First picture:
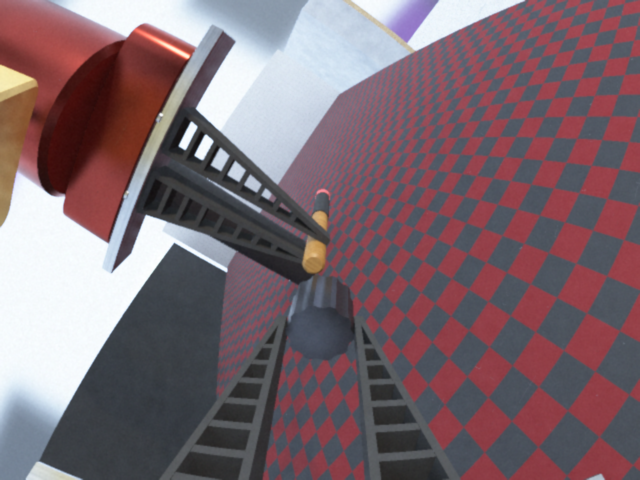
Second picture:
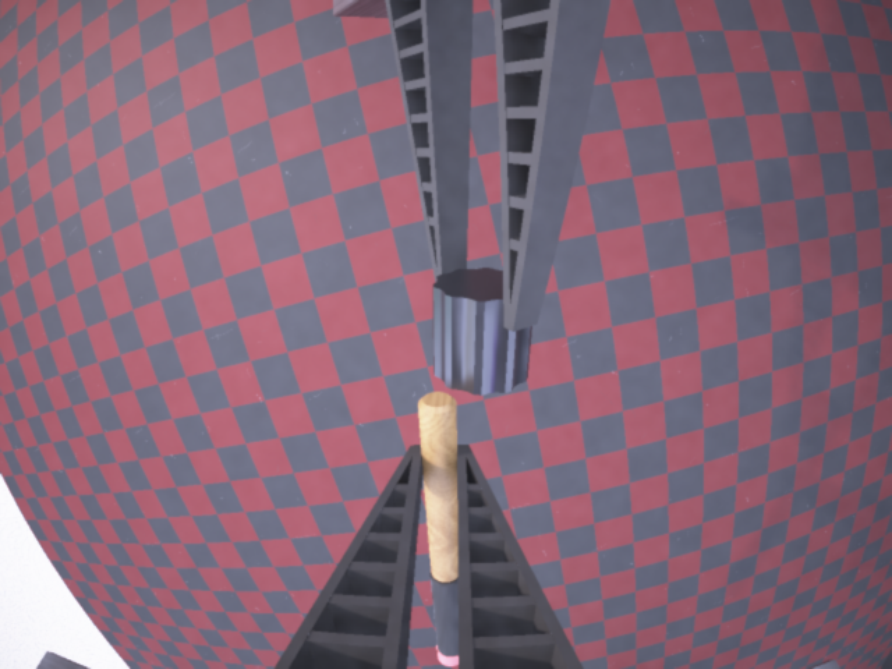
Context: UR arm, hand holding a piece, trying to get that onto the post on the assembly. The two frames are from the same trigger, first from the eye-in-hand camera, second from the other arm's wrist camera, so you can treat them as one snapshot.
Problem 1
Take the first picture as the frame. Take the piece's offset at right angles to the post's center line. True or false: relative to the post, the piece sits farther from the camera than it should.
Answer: True
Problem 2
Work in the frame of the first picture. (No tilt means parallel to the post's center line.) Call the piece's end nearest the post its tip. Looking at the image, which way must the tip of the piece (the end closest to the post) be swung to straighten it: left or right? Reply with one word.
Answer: left
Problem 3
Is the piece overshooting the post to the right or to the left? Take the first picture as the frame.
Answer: right
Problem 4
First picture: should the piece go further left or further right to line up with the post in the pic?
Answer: further left
